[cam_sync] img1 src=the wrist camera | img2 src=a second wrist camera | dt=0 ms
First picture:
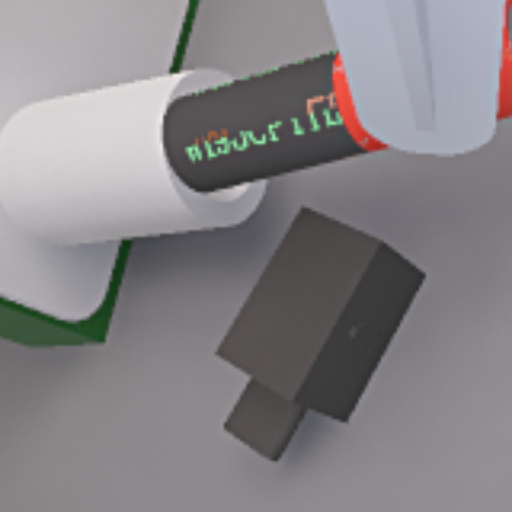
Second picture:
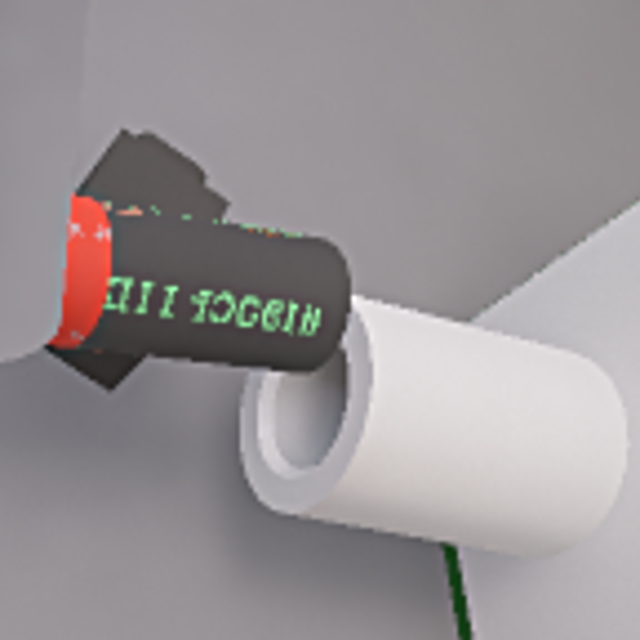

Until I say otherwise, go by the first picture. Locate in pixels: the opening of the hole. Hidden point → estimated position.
x=220, y=147
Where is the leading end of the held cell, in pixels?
x=195, y=145
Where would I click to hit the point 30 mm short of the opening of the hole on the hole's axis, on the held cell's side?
x=348, y=126
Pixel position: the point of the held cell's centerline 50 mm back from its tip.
x=442, y=77
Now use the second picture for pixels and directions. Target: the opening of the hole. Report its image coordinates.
x=300, y=400
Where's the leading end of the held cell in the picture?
x=310, y=306
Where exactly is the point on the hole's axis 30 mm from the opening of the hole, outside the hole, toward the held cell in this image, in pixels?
x=111, y=358
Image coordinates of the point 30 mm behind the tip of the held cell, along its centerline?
x=112, y=277
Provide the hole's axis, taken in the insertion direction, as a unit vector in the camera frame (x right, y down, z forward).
[0.92, 0.19, 0.34]
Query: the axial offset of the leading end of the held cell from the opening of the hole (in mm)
6.0 mm
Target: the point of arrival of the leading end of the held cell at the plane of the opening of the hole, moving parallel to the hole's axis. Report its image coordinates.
x=346, y=315
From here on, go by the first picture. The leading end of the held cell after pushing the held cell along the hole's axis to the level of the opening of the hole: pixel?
x=169, y=149
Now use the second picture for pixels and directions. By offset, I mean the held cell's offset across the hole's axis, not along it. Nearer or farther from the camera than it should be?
nearer
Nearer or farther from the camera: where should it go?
farther
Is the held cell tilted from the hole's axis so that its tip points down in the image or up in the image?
up
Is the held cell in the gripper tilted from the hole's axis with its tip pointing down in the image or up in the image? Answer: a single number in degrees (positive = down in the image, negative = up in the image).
-5
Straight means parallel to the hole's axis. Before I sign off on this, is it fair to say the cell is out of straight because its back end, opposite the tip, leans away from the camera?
No
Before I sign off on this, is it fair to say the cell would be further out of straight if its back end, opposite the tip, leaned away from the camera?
No
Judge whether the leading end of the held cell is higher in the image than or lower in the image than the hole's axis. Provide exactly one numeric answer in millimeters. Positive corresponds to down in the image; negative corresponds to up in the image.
-12.8
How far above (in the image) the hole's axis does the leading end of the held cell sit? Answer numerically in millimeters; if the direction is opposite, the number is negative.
12.8
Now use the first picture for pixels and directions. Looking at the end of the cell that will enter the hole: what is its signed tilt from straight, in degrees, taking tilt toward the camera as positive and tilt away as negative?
4°
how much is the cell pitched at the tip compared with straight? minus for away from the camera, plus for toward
+4°
